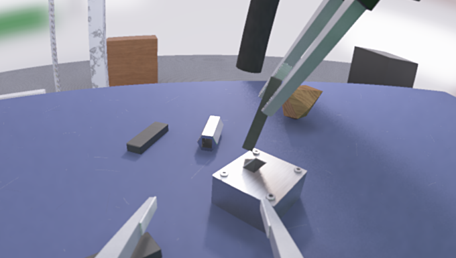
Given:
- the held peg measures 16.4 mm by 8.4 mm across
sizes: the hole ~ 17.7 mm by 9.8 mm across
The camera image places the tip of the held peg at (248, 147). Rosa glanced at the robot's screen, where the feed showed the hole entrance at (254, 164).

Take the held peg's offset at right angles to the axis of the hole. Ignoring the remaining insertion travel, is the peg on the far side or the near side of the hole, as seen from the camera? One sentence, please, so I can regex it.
It is on the far side.
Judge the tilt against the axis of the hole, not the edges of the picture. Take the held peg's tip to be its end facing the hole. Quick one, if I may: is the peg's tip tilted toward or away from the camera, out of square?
Toward
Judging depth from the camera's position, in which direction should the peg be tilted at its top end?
Toward the camera's position
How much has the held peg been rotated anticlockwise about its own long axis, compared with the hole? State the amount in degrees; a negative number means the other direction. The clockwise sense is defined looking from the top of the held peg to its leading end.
24
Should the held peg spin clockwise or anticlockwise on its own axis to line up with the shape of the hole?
clockwise
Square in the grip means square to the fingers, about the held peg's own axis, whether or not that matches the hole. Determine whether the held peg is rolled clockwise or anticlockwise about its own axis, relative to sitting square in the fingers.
clockwise
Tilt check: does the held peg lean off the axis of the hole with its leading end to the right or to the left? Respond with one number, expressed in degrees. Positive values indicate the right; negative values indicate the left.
-15
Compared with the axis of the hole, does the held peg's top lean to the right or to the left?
right
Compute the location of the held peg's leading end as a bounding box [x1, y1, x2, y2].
[242, 143, 253, 152]
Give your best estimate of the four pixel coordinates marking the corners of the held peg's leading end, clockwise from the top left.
(245, 143), (253, 146), (251, 152), (242, 148)
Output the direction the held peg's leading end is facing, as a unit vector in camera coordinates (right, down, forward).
[-0.35, 0.89, 0.30]
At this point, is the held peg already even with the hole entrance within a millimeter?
no
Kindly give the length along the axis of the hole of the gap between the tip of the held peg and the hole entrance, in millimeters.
8 mm
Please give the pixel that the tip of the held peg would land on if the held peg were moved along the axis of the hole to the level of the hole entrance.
(247, 156)
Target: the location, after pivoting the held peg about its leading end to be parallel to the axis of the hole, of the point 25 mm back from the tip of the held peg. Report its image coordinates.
(252, 116)
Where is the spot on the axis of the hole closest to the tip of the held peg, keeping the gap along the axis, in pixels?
(256, 155)
